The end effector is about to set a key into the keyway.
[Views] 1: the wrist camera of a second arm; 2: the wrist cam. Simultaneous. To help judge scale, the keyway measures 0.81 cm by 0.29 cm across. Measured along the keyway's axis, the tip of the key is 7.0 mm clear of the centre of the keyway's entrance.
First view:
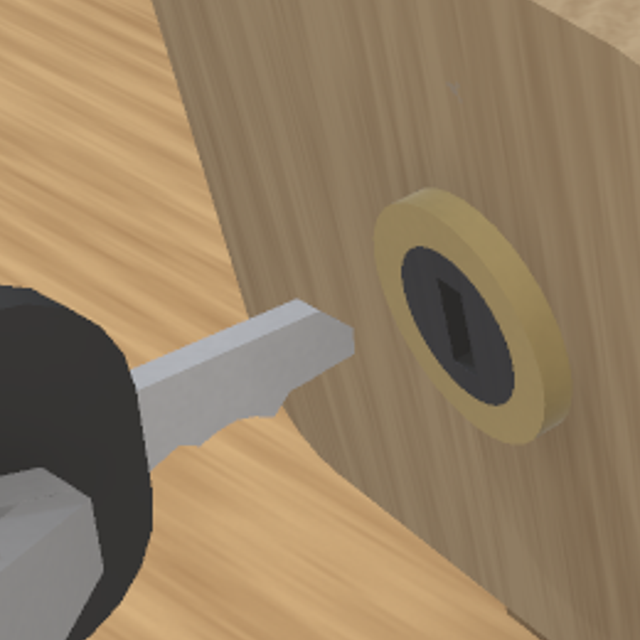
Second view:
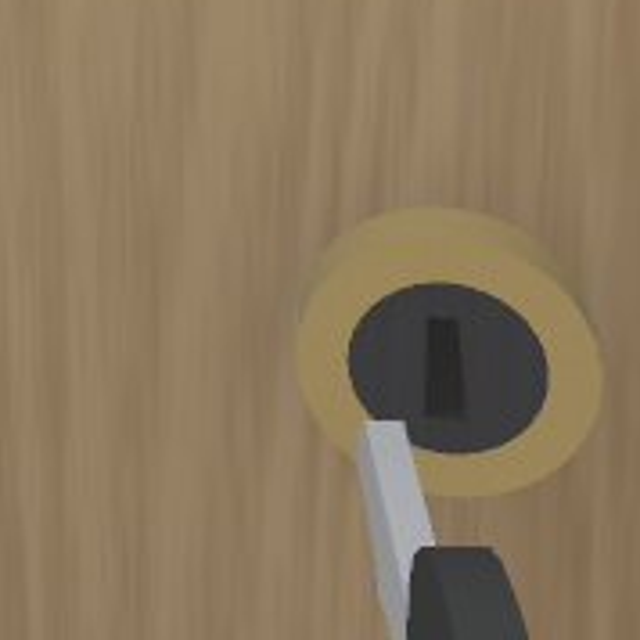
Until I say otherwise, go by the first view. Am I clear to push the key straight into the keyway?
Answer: Not yet. Tilt the key's back end 2 degrees toward the bottom of the picture and 13 degrees further from the camera, pivoting on its tip. Shift the key 4 mm toward the bottom of the picture and 4 mm nearer to the camera. Then guide it straight in.
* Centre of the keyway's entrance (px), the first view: (457, 327)
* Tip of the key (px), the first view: (342, 334)
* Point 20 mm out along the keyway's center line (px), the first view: (233, 449)
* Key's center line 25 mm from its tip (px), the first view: (56, 465)
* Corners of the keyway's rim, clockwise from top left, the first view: (437, 276), (460, 293), (477, 376), (454, 360)
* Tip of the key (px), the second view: (375, 446)
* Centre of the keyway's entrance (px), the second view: (447, 368)
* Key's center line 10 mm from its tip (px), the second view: (405, 571)
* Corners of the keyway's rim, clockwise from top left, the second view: (427, 315), (470, 320), (467, 421), (424, 417)
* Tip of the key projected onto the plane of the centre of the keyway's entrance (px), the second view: (373, 356)
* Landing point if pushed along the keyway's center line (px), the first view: (417, 295)
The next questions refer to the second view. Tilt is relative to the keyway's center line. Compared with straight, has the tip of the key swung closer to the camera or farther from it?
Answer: farther
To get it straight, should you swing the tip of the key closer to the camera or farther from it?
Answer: closer
